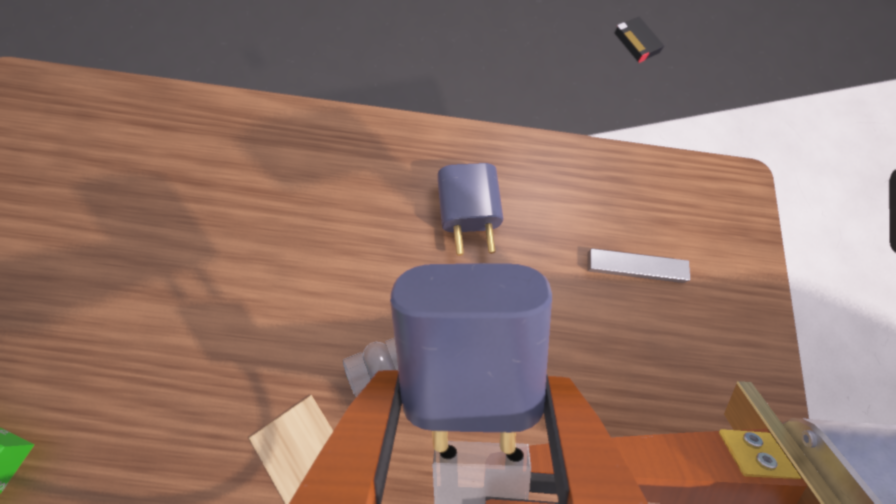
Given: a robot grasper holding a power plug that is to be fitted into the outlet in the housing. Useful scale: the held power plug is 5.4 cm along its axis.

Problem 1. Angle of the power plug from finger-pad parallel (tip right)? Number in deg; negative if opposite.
2

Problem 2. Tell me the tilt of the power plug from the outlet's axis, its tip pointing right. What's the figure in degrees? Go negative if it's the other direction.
1
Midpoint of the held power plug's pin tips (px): [473, 447]
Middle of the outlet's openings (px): [481, 453]
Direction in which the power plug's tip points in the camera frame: [0.04, 0.89, 0.46]
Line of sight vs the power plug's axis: 40°
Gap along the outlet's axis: 2 mm
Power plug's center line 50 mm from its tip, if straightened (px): [474, 298]
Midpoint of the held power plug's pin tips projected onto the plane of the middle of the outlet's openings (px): [473, 452]
